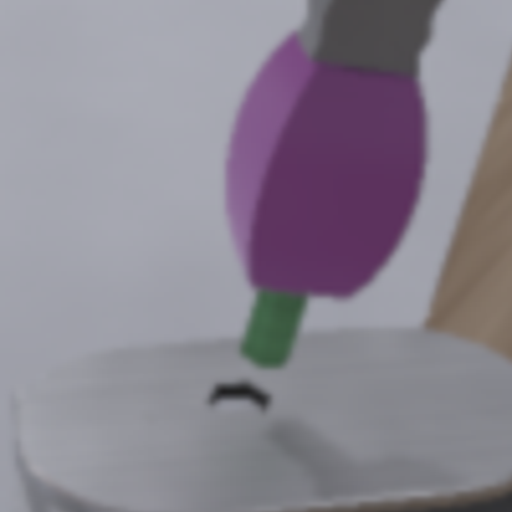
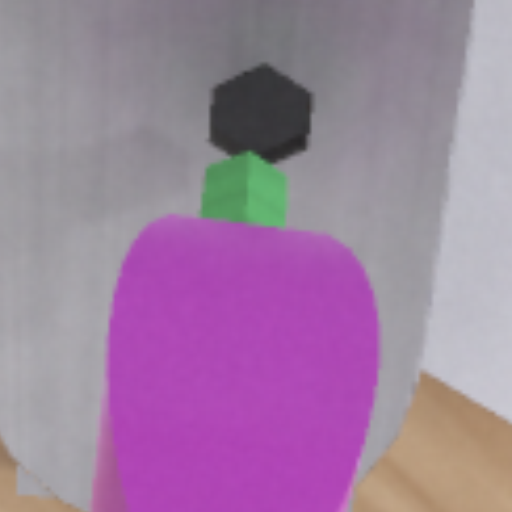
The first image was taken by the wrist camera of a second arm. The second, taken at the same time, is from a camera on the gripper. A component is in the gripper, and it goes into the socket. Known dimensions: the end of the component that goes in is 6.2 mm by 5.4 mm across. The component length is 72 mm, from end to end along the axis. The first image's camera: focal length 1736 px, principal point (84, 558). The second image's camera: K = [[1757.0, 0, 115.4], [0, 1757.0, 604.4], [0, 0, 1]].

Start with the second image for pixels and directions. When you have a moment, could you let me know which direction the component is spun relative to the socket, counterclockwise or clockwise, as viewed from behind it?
Clockwise

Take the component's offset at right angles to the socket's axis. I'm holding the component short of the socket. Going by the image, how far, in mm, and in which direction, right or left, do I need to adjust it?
0.7 mm, right

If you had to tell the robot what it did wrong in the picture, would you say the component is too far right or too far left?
I'd say it's too far left.

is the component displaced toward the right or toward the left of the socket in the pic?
toward the left

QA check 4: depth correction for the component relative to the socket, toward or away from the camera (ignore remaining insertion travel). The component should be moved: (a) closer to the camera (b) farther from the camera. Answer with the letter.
a

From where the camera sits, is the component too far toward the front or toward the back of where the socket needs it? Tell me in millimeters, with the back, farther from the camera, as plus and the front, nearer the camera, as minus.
+2.2 mm

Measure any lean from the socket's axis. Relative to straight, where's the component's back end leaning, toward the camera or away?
It's leaning away from the camera.
